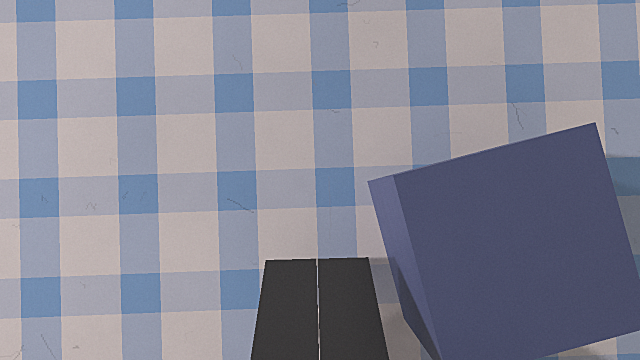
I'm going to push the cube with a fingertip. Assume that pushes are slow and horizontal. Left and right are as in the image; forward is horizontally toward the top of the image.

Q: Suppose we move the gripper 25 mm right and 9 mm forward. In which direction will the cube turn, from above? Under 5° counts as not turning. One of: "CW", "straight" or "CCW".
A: straight
